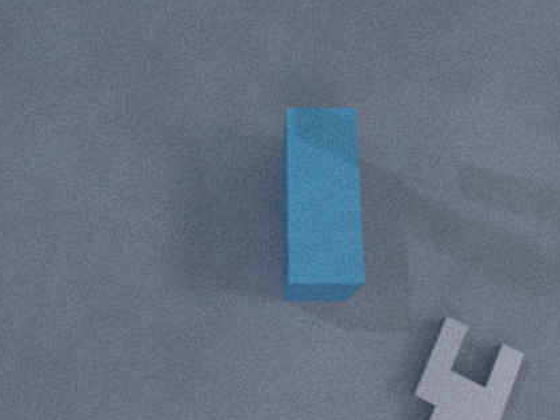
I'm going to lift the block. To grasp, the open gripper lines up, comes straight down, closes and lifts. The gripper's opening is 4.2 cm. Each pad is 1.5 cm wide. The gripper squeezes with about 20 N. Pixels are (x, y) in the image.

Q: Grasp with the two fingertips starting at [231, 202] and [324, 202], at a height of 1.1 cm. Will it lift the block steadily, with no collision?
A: No
